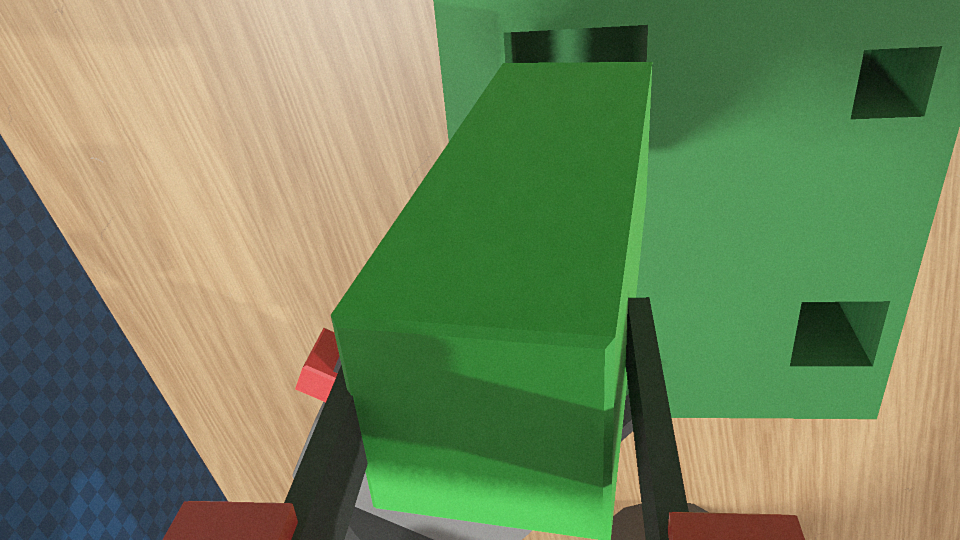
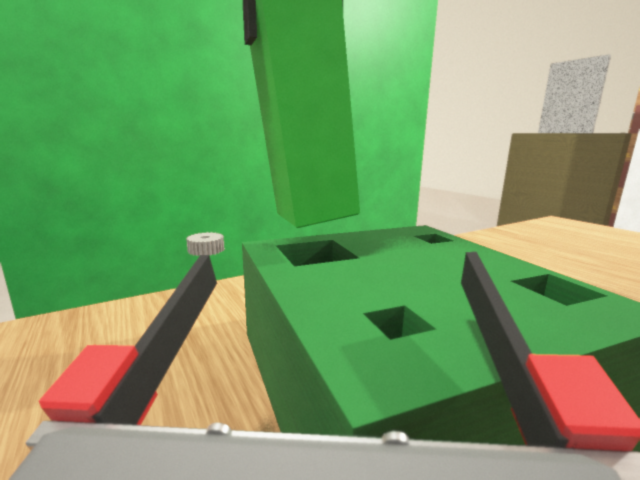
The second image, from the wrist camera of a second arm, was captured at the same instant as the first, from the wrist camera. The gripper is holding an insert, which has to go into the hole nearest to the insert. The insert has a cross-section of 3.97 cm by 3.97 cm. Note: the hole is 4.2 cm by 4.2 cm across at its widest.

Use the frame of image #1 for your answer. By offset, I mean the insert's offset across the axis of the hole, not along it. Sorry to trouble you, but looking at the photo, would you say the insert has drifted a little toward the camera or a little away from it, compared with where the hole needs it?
away
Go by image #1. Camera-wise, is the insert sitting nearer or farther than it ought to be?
farther
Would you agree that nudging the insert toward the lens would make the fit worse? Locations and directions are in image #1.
No
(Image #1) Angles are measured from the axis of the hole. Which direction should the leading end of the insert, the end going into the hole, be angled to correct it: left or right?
left
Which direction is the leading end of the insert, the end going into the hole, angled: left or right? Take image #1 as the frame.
right
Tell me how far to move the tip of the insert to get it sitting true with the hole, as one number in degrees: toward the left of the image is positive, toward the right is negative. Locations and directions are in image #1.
7.9°
